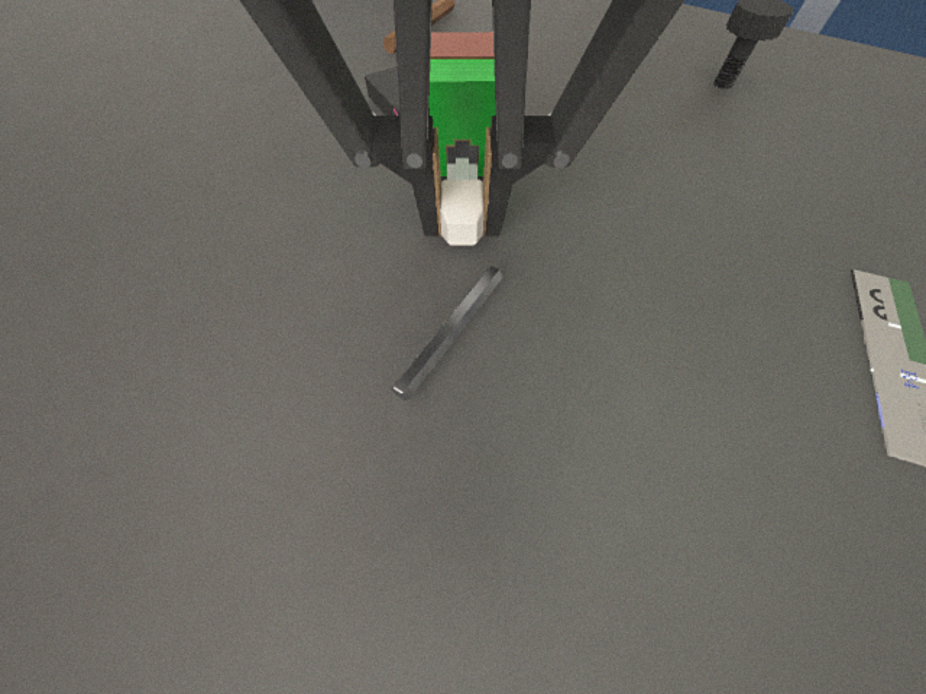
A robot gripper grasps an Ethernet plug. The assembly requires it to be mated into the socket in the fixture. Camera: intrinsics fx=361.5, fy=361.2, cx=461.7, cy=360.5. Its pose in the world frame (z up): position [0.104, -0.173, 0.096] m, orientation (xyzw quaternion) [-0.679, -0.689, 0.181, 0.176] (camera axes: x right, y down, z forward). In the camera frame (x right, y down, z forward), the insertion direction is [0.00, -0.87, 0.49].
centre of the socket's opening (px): (462, 155)
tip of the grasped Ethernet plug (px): (462, 171)
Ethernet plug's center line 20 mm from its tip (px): (462, 204)
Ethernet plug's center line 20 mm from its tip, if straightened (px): (462, 204)

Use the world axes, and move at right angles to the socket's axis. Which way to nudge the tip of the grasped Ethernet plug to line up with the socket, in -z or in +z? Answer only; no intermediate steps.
+z

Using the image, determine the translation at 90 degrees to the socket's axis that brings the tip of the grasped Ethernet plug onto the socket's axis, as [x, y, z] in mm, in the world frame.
[0.0, 0.1, 2.4]

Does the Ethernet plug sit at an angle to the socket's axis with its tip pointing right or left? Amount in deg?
0°

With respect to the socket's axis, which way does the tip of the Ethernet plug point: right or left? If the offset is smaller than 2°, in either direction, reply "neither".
neither

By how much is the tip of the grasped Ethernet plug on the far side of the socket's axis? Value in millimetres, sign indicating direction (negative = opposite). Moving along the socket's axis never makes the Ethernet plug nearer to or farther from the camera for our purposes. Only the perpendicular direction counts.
+2.4

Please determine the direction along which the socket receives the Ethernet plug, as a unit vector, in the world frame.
[-1.00, -0.01, 0.00]
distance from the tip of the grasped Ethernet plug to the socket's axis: 2.4 mm
